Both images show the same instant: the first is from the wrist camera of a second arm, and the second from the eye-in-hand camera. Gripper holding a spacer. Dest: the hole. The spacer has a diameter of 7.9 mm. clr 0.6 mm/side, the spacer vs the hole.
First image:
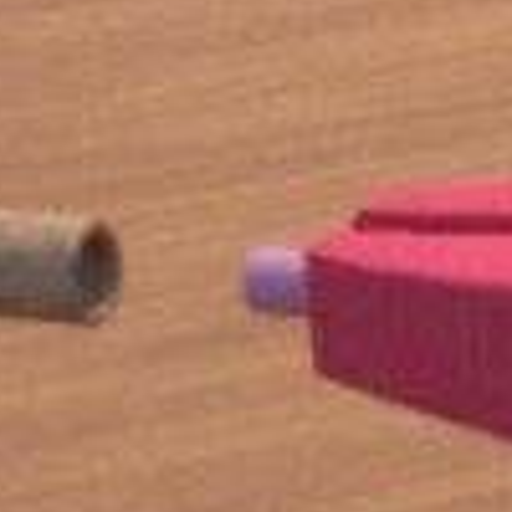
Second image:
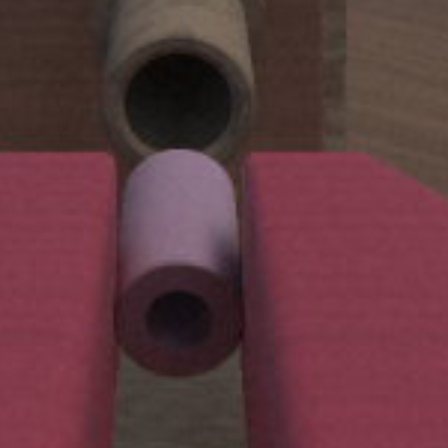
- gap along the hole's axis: 21.3 mm
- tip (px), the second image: (179, 201)
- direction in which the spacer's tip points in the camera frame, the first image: [-0.95, -0.13, 0.28]
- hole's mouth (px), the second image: (178, 107)
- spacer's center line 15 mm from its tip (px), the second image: (179, 298)
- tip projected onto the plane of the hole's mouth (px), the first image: (98, 267)
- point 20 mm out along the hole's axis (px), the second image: (178, 202)
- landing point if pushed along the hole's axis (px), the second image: (179, 100)
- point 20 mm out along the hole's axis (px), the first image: (247, 285)
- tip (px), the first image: (256, 280)
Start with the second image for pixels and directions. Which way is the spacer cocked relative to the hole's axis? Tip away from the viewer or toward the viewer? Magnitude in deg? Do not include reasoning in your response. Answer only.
0 deg
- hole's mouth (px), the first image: (98, 272)
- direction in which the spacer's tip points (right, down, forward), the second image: [0.00, -0.27, 0.96]
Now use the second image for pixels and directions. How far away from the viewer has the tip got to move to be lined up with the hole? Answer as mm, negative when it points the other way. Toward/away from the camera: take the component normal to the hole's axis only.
0.6
